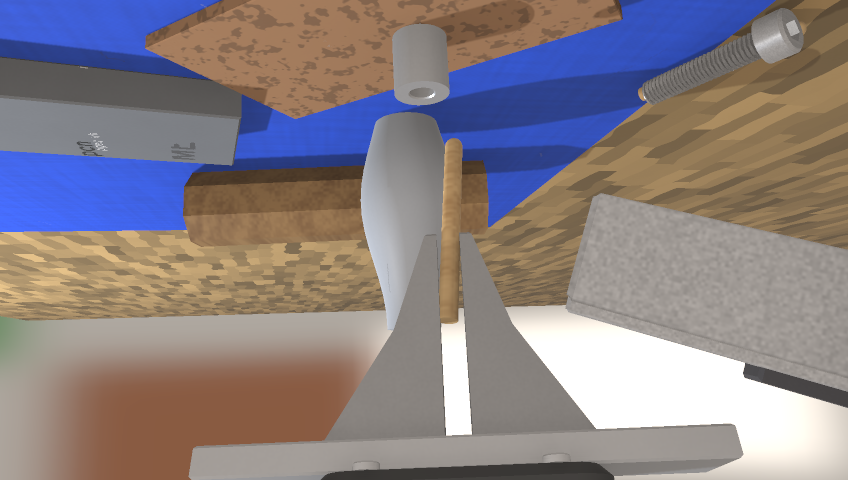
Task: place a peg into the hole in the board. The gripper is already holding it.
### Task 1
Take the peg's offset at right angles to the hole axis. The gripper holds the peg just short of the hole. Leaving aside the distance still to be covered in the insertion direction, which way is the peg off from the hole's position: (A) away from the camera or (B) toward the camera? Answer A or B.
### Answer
A

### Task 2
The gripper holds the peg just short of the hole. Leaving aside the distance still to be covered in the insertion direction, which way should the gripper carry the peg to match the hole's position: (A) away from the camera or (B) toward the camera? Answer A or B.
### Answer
B

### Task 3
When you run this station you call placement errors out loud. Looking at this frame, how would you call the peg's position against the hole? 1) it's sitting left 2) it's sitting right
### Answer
2

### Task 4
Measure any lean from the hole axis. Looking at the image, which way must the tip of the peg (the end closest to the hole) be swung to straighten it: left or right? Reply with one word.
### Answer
left

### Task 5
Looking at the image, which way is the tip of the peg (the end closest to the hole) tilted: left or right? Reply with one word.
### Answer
right

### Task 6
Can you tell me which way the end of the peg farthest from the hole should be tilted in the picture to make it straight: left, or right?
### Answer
Right

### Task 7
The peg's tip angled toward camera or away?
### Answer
away

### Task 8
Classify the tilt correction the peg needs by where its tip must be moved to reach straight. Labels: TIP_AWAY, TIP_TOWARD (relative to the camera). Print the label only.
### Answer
TIP_TOWARD

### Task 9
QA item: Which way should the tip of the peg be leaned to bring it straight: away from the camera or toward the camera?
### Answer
The tip should be leaned 16° toward the camera.
